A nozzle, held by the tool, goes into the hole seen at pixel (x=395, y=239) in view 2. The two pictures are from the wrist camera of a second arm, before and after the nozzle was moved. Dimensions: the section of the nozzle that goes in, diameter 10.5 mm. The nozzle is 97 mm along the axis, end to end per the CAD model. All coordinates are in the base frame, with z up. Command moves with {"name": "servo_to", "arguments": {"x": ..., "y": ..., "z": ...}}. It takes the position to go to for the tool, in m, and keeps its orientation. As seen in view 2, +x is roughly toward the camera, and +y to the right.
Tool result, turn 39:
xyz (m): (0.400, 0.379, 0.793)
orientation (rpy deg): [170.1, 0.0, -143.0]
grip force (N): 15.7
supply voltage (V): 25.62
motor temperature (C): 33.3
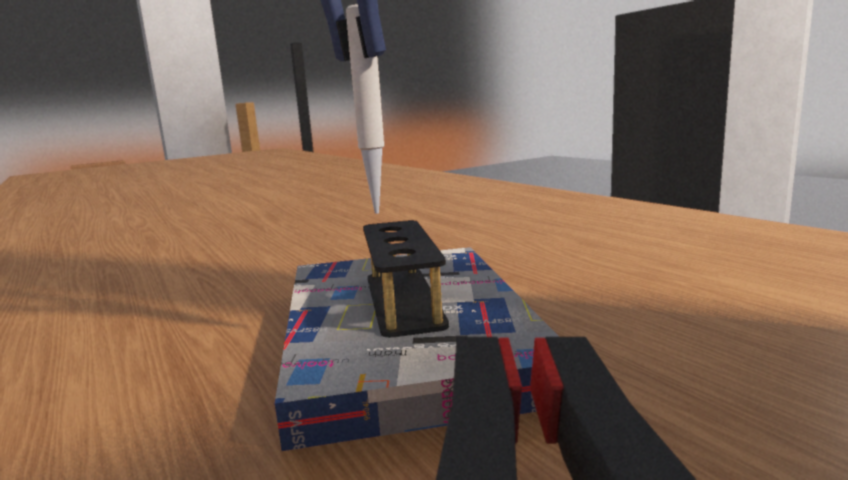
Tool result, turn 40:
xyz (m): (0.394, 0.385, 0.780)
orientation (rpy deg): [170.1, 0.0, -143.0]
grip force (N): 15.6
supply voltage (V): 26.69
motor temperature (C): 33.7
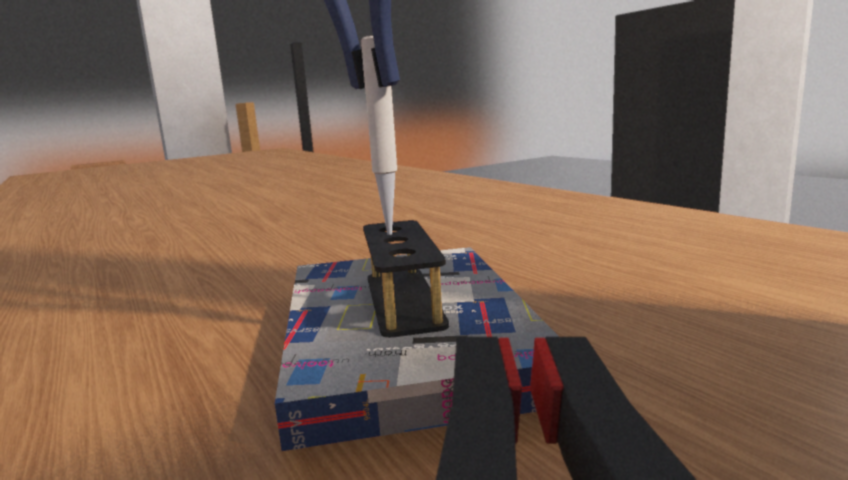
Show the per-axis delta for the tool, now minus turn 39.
(-0.006, 0.006, -0.013)
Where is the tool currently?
(0.394, 0.385, 0.780)
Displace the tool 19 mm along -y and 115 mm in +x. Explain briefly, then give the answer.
Now at (0.394, 0.385, 0.780)
Move by (0.115, -0.019, 0.000)
x: 0.394 + 0.115 = 0.509
y: 0.385 - 0.019 = 0.366
z: 0.780 + 0.000 = 0.780
So: {"name": "servo_to", "arguments": {"x": 0.509, "y": 0.366, "z": 0.780}}
